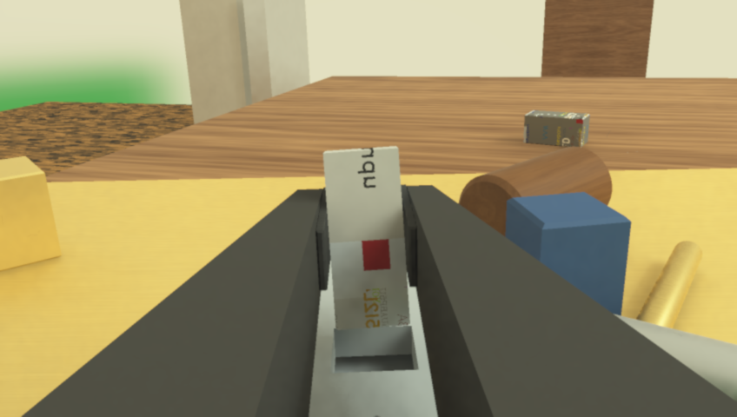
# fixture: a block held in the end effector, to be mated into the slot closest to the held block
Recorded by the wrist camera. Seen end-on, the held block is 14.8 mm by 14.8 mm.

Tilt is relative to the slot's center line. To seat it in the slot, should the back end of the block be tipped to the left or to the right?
right

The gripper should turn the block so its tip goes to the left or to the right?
So the tip goes to the left.

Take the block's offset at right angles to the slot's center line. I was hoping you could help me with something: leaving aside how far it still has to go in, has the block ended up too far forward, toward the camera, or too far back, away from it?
forward

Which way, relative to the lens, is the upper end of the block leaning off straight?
Away from the lens

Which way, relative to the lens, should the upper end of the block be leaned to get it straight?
Toward the lens
